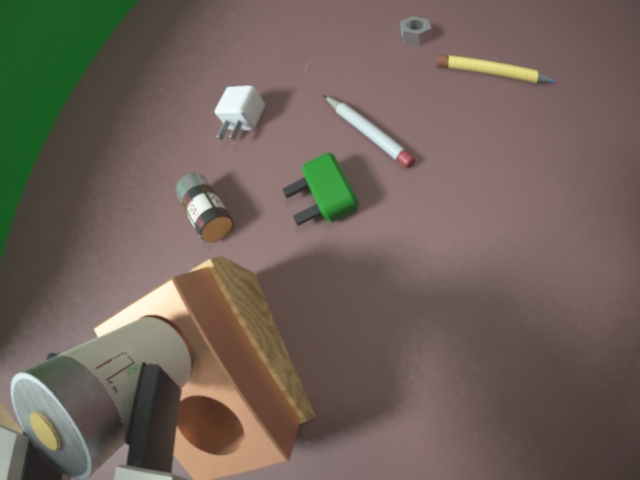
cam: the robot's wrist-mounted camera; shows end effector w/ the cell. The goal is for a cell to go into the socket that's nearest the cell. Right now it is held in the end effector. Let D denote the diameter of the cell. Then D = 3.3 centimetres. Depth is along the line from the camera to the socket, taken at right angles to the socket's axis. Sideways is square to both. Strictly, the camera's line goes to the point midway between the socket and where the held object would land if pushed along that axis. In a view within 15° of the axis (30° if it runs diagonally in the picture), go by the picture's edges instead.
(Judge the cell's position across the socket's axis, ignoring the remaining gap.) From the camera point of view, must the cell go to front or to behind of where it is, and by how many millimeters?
To behind, 5 mm
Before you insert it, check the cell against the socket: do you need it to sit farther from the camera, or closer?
Farther
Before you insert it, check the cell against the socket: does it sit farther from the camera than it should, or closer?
Closer
